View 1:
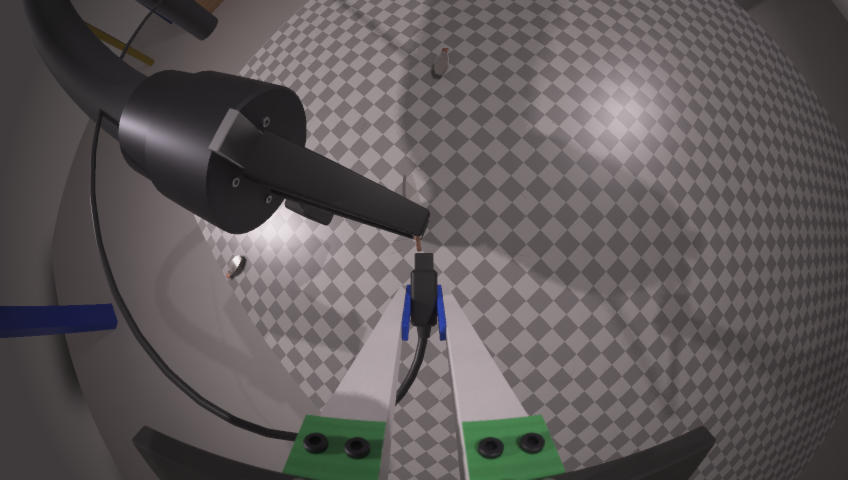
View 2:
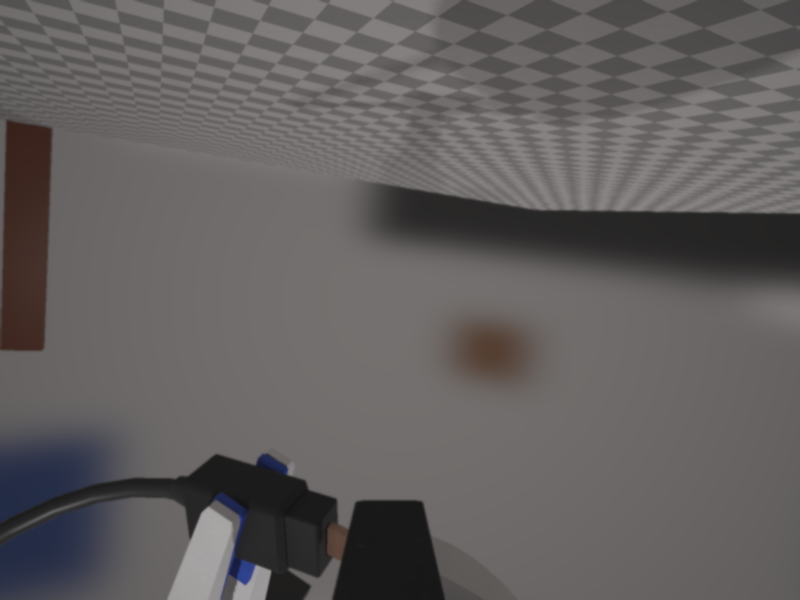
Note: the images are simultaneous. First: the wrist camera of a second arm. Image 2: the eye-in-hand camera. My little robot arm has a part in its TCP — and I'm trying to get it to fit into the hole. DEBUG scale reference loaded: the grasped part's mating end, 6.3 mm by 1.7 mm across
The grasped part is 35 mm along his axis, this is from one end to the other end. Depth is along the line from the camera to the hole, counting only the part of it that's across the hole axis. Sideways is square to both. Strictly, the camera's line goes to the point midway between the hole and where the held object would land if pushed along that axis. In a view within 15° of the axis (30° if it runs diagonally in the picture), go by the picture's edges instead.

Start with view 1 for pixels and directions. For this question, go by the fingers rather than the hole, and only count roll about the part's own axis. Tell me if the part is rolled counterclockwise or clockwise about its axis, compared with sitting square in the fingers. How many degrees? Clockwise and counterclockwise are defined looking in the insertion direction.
clockwise, 4 degrees
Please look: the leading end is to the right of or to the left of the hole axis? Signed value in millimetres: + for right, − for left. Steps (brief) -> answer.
Leading end at x=419, y=251, hole at x=424, y=254
Gap along the axis ≈ 1.4 mm
Pushed straight in, it lands at x=419, y=254
Its miss has a component of 4.6 px left
Scale that way ≈ 2.33 px/mm
Offset = 4.6 / 2.33 = 2.0 mm
Answer: -2.0
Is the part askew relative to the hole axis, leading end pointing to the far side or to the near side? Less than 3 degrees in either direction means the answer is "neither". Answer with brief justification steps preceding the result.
Leading end at x=419, y=251
30 mm back along its center line: x=409, y=184
If it were straight, that would be at x=419, y=184
The difference has a component of 0.2 px to the far side
At about 0.62 px/mm, that's 0.2 / 0.62 = 0.3 mm
Its rear end leans asin(0.3 / 30) = 1° that way, so its leading end points to the near side
Answer: neither
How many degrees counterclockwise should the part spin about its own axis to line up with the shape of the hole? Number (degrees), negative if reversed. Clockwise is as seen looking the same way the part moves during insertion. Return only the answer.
4
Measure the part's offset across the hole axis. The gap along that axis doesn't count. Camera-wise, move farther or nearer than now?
Nearer
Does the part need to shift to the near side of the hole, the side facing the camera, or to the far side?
near
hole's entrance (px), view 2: x=329, y=538
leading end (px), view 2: x=330, y=538
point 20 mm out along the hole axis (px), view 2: x=431, y=572
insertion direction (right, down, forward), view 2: [-0.93, -0.14, 0.34]
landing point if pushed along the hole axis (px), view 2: x=323, y=535
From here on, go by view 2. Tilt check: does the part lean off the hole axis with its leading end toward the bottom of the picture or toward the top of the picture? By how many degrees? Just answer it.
up, 6 degrees
